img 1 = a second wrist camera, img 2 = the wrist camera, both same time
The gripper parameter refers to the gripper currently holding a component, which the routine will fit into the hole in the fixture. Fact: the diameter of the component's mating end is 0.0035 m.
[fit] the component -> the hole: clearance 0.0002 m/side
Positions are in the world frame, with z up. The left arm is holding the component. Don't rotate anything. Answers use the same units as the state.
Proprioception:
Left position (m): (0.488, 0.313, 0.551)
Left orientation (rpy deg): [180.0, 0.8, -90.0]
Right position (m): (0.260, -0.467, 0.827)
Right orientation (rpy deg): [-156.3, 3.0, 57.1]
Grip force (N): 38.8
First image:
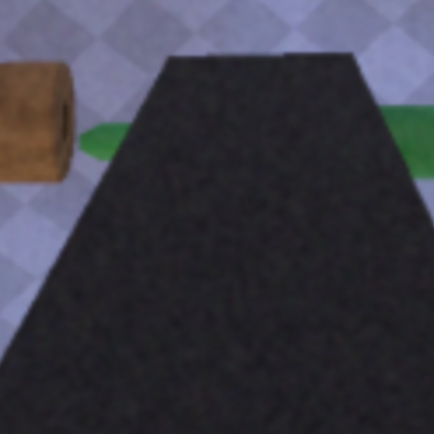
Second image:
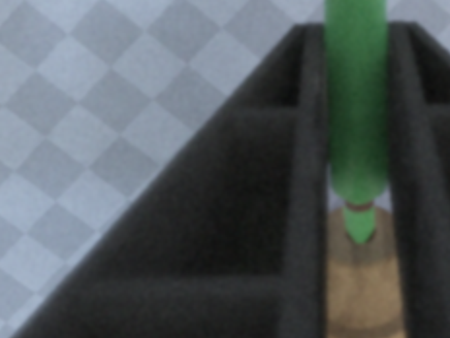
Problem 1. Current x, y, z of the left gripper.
(0.488, 0.313, 0.551)
